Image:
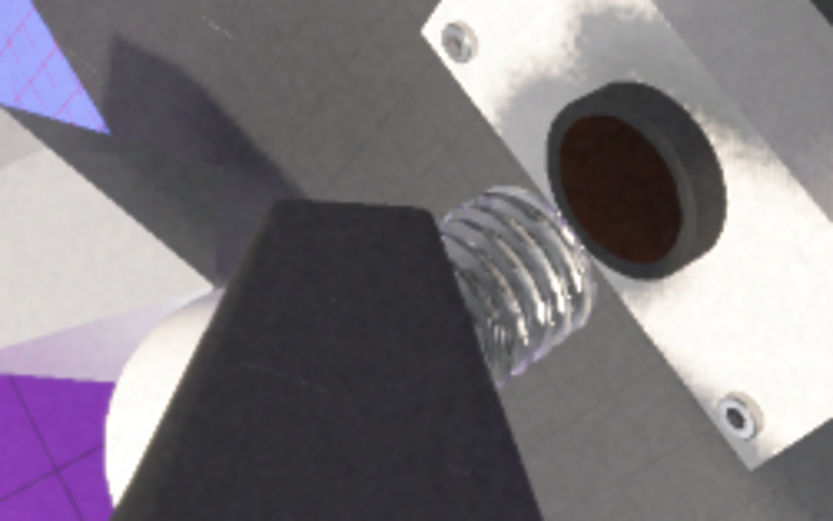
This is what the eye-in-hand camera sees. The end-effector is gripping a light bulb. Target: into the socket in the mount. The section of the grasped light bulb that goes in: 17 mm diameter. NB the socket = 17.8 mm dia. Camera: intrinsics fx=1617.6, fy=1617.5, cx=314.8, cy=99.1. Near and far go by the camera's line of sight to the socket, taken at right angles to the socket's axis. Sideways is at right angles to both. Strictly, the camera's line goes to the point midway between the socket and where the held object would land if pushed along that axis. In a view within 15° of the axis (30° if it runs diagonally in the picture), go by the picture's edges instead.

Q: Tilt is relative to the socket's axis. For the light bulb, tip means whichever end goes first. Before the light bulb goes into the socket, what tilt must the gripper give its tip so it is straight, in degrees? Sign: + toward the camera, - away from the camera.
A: -3°
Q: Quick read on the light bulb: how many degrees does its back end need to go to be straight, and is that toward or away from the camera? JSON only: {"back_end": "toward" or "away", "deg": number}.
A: {"back_end": "toward", "deg": 3}
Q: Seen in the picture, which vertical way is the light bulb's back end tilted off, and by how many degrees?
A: Down, 5°
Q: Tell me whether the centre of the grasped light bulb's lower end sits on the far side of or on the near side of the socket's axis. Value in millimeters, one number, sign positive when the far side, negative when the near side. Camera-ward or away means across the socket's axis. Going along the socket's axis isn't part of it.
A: -5.8
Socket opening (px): (617, 189)
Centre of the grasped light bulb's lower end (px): (537, 254)
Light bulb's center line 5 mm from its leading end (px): (502, 278)
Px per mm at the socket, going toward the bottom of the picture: 9.2
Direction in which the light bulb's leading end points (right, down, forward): [0.75, -0.43, 0.50]
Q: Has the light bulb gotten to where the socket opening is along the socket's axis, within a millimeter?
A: No
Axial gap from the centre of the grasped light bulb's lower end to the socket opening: 18.5 mm
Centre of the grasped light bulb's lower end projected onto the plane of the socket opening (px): (657, 187)
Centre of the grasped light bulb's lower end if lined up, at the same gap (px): (498, 255)
